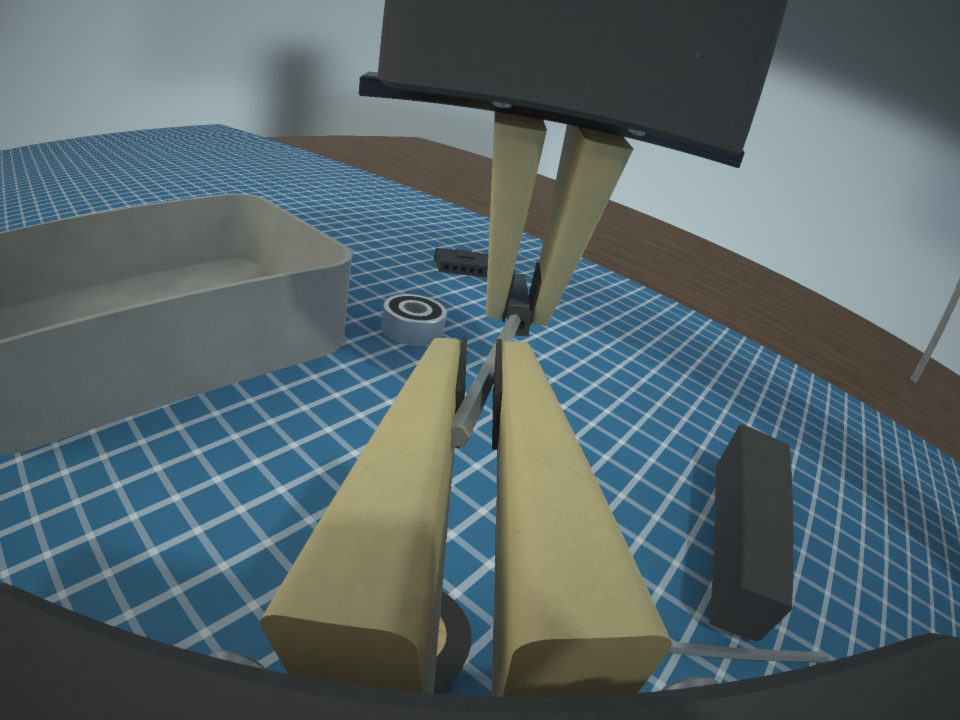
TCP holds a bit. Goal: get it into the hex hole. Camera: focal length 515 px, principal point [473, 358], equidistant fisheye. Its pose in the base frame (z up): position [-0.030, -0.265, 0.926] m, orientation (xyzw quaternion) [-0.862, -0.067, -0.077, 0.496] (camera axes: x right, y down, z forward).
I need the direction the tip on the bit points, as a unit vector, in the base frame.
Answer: [0.18, 0.96, -0.20]
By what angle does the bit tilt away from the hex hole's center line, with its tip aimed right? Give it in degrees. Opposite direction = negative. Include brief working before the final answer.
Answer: Tip at [514, 320]
50 mm back along its center line: [490, 369]
If it were straight, that would be at [520, 424]
The difference has a component of 25.8 px left
At about 4.67 px/mm, that's 25.8 / 4.67 = 5.5 mm
Its back end leans asin(5.5 / 50) = 6° that way, so its tip points right
So: 6
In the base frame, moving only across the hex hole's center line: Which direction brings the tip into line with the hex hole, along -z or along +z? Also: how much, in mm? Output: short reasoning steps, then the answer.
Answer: Move right ≈ 1.3 mm, along [0.95, 0.00, 0.30]
Move farther from the camera ≈ 4.3 mm, along [0.30, 0.03, -0.95]
z: 1.3 × 0.3 + 4.3 × -0.95 = -3.7 mm
So: 3.7 mm -z
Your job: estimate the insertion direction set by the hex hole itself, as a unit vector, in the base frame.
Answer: [-0.01, 1.00, 0.03]
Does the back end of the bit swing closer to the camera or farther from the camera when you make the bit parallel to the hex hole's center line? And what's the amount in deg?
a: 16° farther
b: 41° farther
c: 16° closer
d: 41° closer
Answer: a
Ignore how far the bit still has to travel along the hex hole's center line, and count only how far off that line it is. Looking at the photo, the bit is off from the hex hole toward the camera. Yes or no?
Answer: Yes
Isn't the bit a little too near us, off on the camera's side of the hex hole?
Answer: Yes
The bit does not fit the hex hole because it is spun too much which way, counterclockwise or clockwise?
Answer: clockwise
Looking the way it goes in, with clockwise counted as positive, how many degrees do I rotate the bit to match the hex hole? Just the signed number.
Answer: -23
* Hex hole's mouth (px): [518, 325]
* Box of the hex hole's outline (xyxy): [512, 319, 525, 331]
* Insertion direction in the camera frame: [0.04, -0.52, 0.85]
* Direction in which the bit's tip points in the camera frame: [0.18, -0.27, 0.95]
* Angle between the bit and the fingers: 17°
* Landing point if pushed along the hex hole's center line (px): [513, 313]
